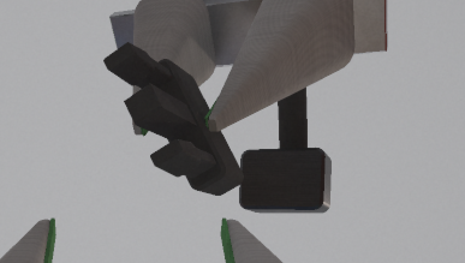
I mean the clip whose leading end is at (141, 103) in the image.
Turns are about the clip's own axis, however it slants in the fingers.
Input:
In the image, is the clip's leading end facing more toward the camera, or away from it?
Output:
toward

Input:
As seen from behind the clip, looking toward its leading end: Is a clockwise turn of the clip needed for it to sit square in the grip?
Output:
no

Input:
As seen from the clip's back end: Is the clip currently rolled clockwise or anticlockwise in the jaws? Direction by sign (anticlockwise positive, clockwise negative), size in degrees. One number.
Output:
-29
